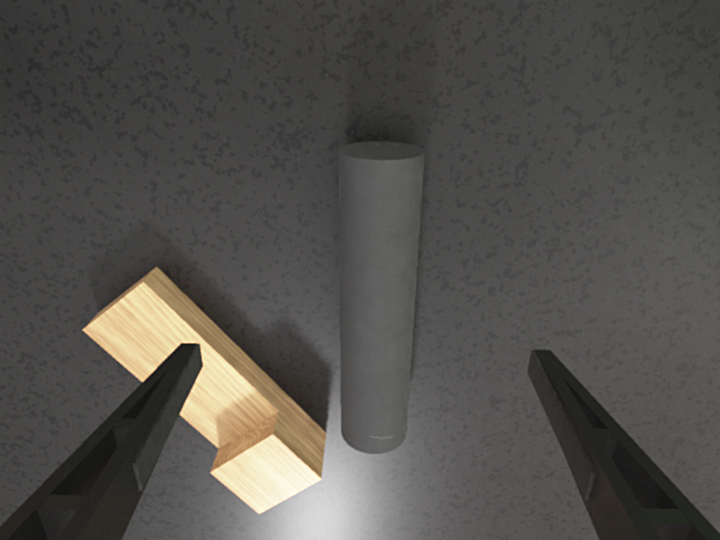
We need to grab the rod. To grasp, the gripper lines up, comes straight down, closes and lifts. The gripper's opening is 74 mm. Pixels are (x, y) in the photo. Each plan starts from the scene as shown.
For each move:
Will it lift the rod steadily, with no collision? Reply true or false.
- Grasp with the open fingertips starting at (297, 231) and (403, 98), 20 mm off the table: false
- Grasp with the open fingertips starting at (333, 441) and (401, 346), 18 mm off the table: false
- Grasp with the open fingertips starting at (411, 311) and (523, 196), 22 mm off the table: false
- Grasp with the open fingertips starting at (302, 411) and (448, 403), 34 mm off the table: false
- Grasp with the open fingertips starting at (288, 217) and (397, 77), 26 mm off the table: false
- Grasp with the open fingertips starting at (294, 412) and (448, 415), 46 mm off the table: false
